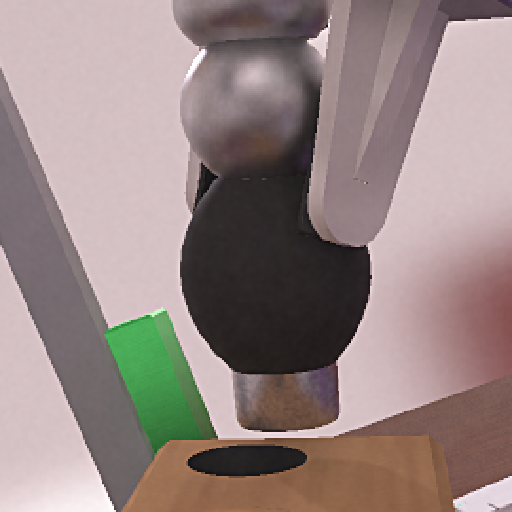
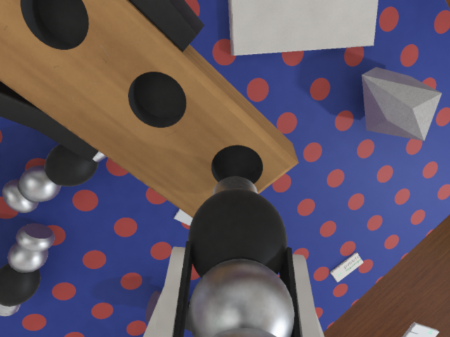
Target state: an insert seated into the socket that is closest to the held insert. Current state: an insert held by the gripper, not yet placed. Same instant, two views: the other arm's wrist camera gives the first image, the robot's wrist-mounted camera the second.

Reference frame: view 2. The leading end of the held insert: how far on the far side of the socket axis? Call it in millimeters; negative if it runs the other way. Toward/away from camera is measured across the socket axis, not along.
7.3

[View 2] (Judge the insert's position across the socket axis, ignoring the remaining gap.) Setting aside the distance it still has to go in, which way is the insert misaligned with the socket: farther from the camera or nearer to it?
Farther

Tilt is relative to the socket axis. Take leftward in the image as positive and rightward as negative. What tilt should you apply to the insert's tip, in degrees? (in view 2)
-2°

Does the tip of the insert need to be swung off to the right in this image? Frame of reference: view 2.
Yes.

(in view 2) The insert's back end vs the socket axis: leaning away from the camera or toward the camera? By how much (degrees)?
Toward, 2°

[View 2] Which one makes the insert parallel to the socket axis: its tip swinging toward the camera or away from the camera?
Toward

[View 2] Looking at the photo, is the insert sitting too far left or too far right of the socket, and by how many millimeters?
Too far left, 0.7 mm

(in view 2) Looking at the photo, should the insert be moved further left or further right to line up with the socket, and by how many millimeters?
Further right, 0.7 mm

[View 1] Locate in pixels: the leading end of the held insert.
[289, 419]

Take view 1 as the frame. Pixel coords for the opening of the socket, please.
[247, 459]

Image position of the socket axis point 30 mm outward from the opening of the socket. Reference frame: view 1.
[236, 242]

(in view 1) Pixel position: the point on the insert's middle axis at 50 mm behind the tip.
[256, 49]

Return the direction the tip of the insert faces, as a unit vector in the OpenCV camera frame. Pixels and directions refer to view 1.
[0.06, 0.96, 0.29]

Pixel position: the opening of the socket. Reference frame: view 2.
[237, 168]

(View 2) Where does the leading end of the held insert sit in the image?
[234, 194]

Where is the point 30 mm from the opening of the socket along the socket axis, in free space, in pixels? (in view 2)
[237, 233]

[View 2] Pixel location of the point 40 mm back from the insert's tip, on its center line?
[240, 302]

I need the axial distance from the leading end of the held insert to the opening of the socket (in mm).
4.5 mm

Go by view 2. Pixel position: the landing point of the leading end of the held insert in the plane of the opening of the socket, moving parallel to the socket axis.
[234, 186]

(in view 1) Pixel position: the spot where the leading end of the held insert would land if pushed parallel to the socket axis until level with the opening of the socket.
[290, 450]
